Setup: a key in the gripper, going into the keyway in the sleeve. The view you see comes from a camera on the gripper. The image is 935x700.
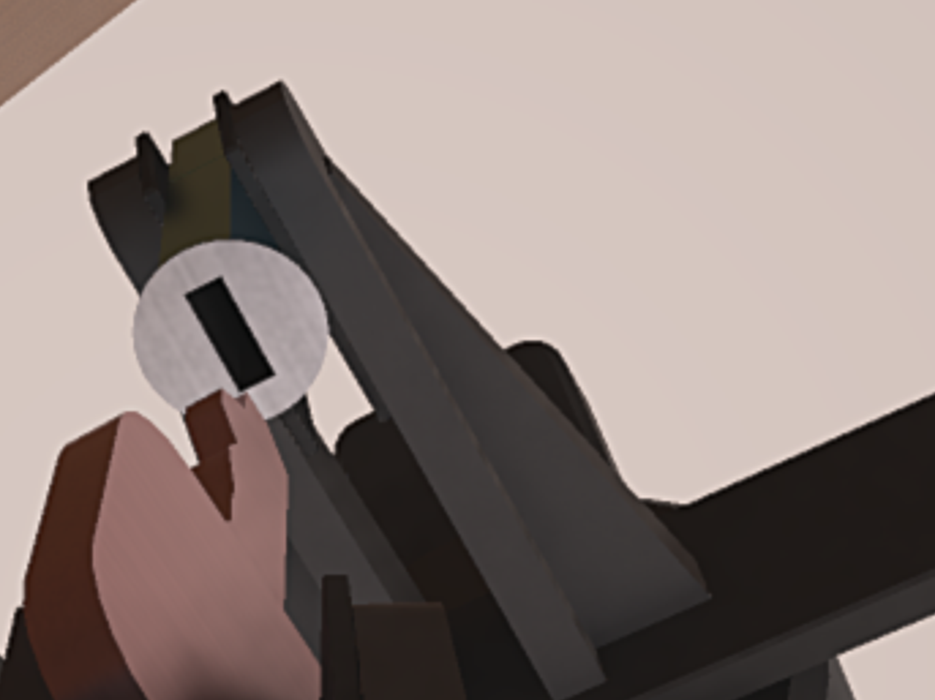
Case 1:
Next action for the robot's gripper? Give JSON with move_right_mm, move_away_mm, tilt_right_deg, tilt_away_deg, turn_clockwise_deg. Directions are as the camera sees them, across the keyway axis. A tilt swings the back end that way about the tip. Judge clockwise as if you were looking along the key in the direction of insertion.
{"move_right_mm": -0.6, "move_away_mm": 0.6, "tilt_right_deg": 2, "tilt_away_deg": 1, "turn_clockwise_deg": 3}
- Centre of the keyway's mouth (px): (230, 335)
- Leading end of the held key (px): (239, 416)
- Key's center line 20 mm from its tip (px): (227, 552)
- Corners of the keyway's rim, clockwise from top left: (183, 294), (221, 274), (276, 375), (239, 393)
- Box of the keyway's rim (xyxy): [183, 274, 276, 393]
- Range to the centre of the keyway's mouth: 14.9 cm

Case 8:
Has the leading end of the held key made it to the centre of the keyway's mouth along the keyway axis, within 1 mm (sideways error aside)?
No
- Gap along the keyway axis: 16 mm
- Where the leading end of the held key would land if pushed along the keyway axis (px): (239, 327)
